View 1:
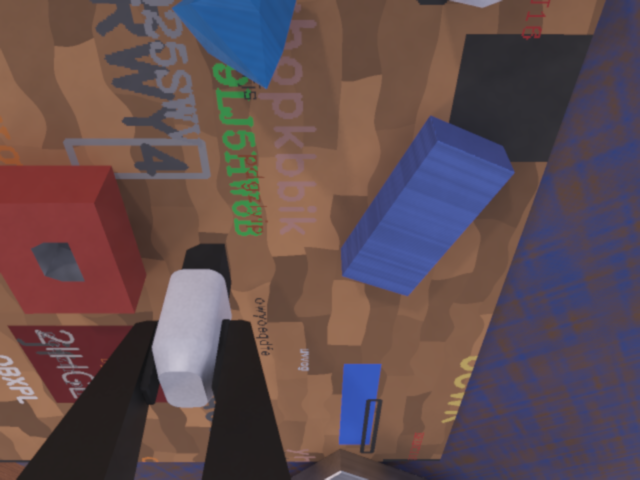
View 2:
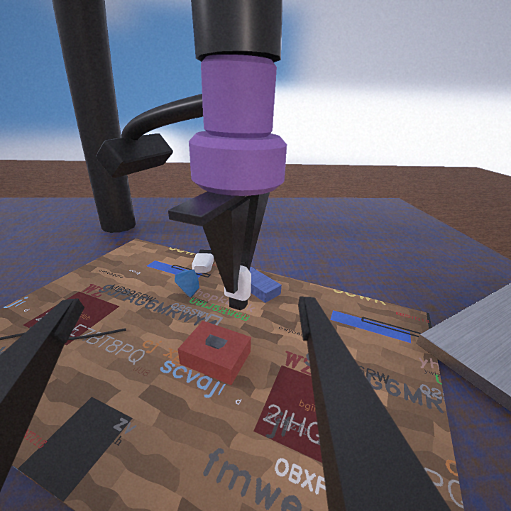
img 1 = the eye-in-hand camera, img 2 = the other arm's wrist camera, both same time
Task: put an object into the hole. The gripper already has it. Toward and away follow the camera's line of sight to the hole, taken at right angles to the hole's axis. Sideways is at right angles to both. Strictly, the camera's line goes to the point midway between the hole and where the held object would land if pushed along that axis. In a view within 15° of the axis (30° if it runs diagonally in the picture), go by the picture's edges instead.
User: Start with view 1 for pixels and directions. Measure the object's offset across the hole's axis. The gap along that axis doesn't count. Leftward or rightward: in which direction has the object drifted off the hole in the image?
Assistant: Rightward

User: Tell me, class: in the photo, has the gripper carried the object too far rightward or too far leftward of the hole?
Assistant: It has carried it too far rightward.

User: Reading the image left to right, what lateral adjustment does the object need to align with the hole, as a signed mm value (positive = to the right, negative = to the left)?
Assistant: -38 mm

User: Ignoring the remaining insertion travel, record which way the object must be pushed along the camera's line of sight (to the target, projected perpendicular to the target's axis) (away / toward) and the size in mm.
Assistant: Away, 21 mm

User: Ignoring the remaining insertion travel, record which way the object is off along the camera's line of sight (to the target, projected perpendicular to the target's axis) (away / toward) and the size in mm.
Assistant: Toward, 21 mm

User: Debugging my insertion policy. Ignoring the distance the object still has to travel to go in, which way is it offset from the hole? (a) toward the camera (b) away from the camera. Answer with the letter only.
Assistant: a
